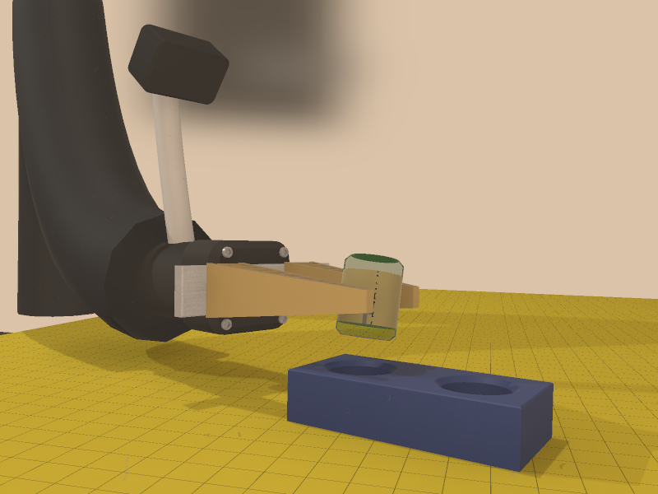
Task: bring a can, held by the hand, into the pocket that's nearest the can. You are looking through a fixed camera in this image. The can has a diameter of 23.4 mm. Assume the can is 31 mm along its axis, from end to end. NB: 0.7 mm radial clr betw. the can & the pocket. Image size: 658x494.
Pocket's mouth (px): (360, 367)
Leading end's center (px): (364, 337)
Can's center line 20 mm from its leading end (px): (371, 286)
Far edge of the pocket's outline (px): (360, 361)
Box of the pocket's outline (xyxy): [328, 360, 392, 374]
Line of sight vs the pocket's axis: 78°
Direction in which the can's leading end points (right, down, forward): [-0.14, 0.98, -0.15]
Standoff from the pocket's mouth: 11 mm
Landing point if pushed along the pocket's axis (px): (364, 367)
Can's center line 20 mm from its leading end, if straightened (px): (366, 285)
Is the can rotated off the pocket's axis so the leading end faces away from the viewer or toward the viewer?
Toward
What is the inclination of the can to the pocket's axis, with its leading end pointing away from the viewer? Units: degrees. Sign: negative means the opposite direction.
-10
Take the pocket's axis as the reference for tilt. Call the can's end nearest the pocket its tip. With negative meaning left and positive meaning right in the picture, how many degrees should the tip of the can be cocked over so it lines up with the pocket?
6°
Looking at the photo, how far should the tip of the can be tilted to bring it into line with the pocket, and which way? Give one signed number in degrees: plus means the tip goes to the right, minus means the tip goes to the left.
6°
